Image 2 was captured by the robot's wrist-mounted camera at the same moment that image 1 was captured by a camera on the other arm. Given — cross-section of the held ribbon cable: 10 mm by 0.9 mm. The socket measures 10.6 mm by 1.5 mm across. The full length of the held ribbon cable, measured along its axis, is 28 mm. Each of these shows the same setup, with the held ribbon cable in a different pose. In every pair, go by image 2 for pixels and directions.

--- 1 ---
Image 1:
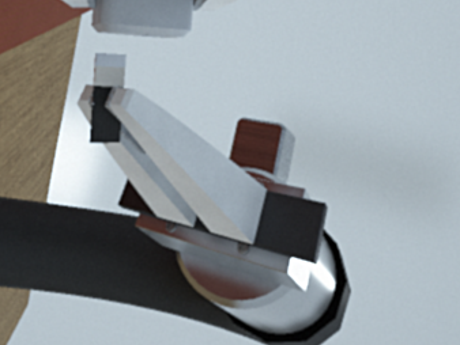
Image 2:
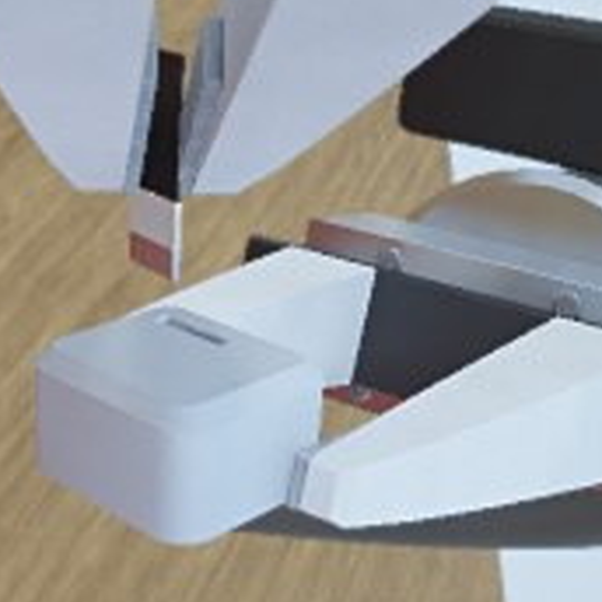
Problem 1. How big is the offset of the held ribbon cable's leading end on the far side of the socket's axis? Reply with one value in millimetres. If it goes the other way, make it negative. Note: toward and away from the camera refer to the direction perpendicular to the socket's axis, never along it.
4

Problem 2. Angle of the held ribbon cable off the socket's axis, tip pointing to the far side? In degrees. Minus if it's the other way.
0.0
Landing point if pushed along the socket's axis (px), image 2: [152, 318]
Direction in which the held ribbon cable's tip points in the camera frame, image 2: [0.00, 0.93, 0.36]
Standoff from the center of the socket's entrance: 7 mm

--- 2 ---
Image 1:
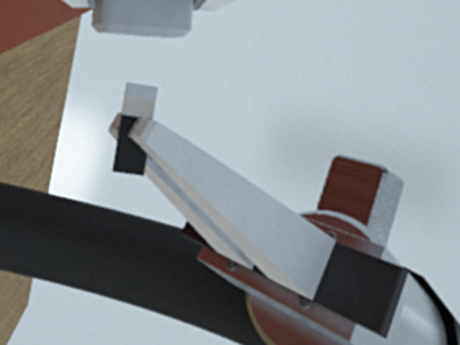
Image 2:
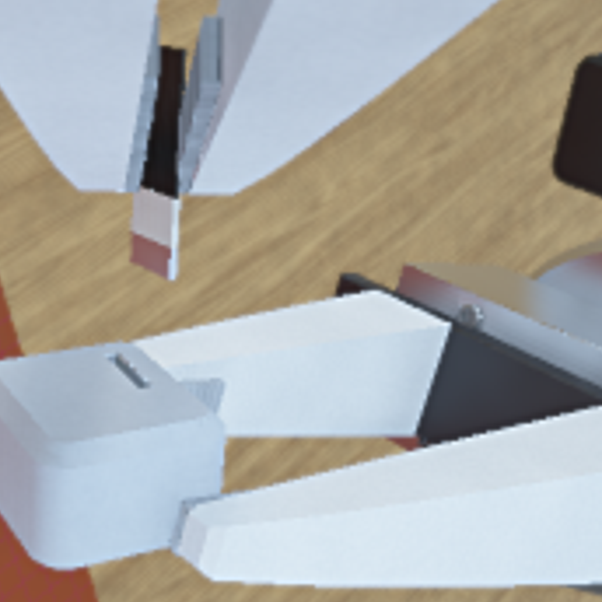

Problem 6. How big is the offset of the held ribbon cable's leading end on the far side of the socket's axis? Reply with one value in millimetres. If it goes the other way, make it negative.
-3

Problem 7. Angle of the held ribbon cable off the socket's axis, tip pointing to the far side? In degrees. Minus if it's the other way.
-6.7
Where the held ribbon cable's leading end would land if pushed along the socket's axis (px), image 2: [146, 381]
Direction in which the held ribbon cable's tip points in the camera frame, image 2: [-0.03, 0.96, 0.27]
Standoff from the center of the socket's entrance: 15 mm

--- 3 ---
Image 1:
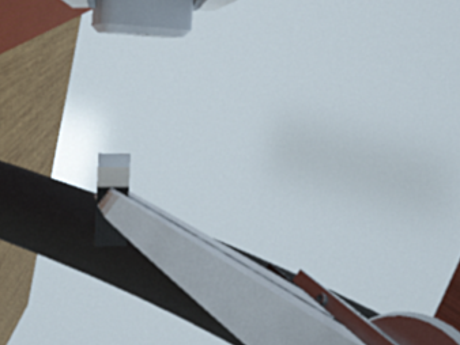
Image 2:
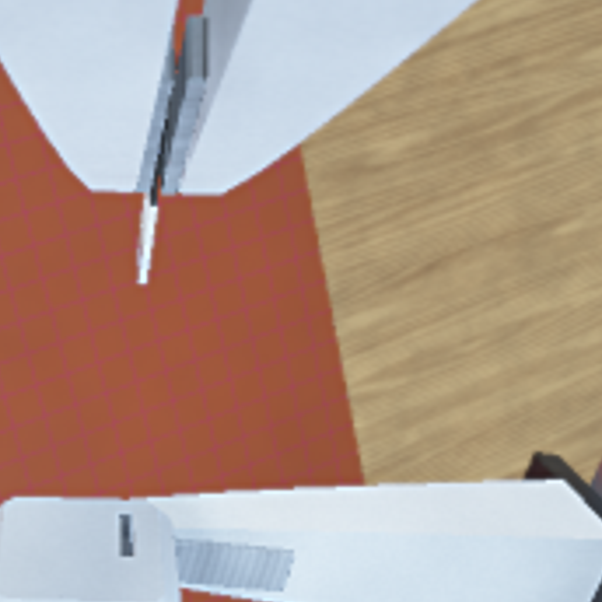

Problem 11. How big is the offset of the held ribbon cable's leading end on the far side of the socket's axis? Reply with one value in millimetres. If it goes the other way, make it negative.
3

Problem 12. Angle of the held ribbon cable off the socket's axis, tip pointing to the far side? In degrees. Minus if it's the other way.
0.1
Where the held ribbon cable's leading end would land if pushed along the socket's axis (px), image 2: [129, 520]
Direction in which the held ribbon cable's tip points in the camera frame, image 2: [-0.11, 0.92, 0.39]
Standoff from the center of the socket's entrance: 37 mm

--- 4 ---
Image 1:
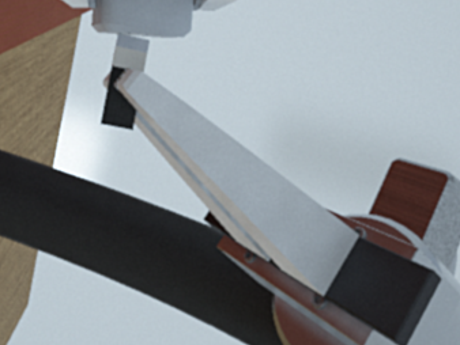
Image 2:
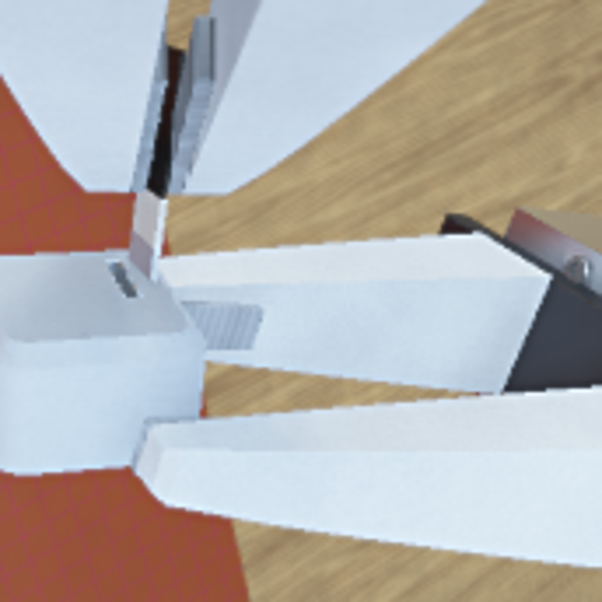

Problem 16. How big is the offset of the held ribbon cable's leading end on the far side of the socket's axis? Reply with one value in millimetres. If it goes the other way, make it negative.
1

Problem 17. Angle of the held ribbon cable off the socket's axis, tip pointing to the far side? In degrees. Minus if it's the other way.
-9.7
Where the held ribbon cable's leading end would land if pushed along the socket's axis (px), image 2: [141, 276]
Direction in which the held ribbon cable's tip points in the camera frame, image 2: [-0.11, 0.95, 0.28]
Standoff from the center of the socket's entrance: 1 mm

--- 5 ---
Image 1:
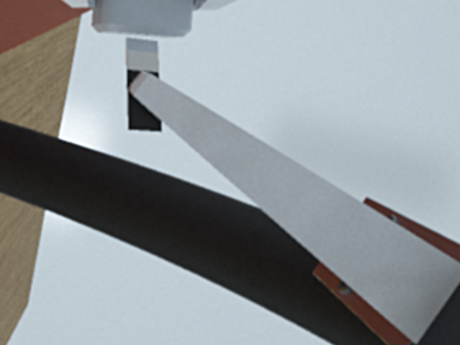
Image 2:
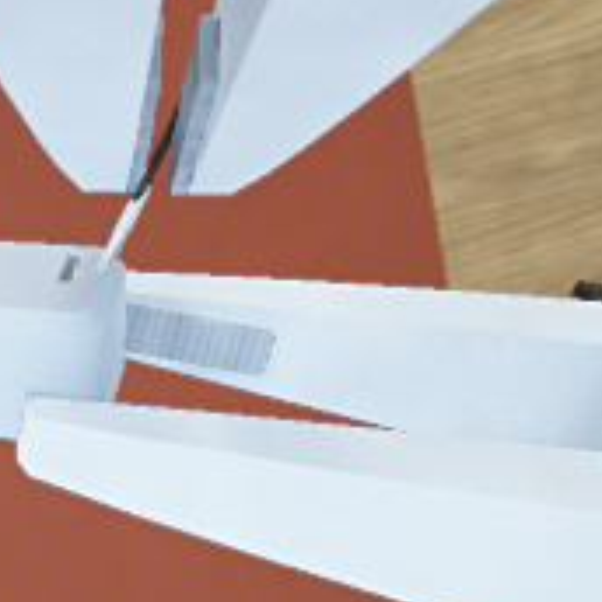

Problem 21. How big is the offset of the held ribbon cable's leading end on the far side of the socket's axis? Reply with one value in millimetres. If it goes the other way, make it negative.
-2

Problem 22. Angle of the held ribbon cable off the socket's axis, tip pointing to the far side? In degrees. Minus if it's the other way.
3.3
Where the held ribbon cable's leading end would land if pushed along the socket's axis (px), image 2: [107, 273]
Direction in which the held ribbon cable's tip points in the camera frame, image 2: [-0.40, 0.83, 0.39]
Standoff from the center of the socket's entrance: 2 mm

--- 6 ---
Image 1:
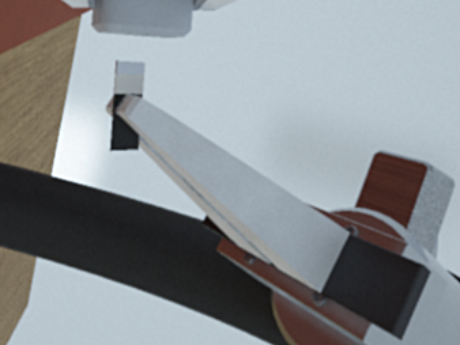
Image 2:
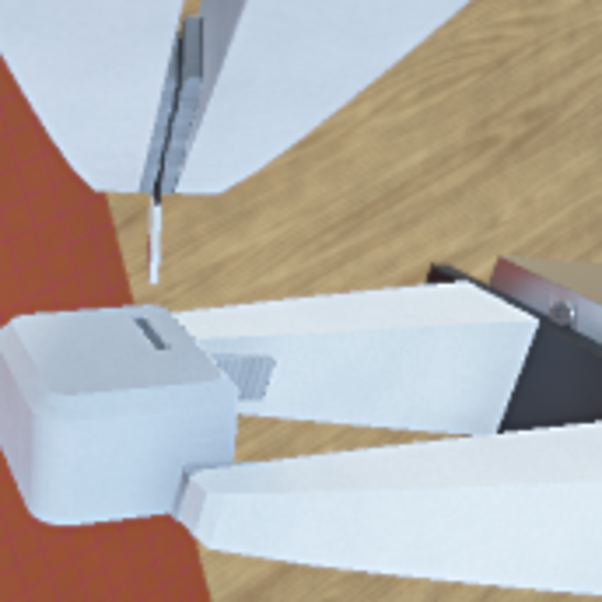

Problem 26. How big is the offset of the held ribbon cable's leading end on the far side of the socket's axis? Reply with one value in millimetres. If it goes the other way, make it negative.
0

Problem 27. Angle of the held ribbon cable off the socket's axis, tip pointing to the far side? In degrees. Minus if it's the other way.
0.0
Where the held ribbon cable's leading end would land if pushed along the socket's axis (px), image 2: [148, 331]
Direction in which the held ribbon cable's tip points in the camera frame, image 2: [-0.02, 0.92, 0.38]
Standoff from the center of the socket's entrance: 9 mm
